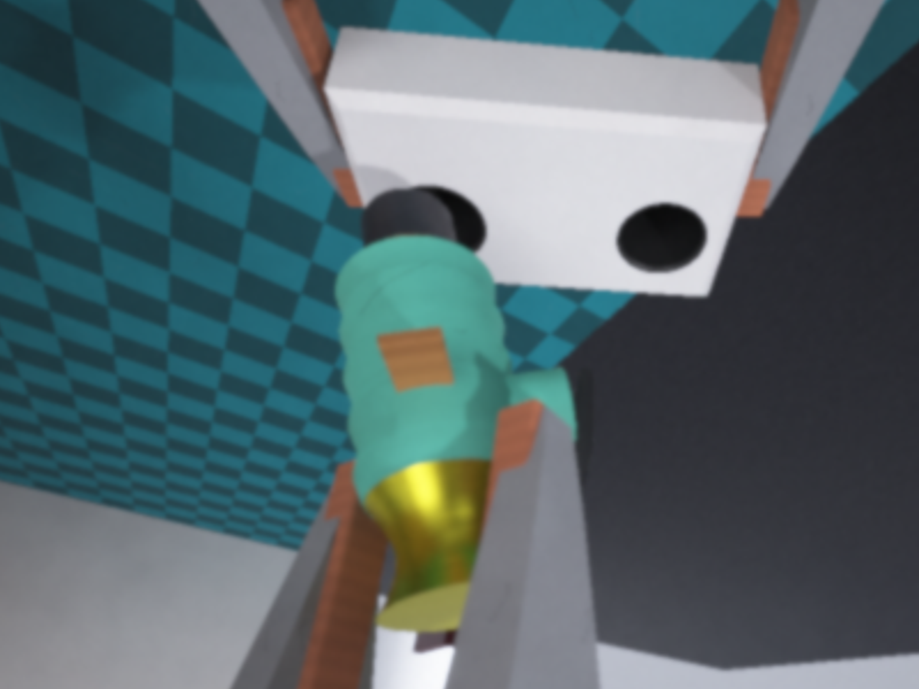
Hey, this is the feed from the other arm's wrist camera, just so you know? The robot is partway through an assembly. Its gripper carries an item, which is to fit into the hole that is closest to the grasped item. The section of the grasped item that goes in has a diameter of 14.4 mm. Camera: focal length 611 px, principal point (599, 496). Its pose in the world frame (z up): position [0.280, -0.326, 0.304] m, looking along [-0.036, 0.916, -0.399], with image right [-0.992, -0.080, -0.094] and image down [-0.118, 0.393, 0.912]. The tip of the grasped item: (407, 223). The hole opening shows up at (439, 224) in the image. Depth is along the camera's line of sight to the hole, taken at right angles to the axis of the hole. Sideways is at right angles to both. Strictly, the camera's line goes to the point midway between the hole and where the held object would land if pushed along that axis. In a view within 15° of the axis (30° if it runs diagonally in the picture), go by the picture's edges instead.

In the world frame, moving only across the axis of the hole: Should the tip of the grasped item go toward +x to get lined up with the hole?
no
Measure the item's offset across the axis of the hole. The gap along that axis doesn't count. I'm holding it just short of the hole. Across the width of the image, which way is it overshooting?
To the left.
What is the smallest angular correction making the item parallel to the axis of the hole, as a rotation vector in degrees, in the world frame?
[0, 14, 0]
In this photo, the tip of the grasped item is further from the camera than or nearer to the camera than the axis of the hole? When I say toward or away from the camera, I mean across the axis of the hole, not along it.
nearer
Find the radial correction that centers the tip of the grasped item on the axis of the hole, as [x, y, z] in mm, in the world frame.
[-2.5, 9.5, -0.2]
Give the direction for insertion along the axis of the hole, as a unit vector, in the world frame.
[0.09, 0.00, -1.00]
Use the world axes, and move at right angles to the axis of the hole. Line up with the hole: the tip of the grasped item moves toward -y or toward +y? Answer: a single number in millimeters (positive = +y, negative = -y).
9.5
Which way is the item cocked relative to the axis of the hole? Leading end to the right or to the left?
left
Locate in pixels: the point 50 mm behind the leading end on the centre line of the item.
(450, 500)
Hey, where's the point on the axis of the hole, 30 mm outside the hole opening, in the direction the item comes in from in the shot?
(419, 360)
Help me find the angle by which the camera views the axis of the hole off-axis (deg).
45°
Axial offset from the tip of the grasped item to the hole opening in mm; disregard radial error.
10.3 mm
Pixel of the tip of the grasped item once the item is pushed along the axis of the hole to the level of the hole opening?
(415, 179)
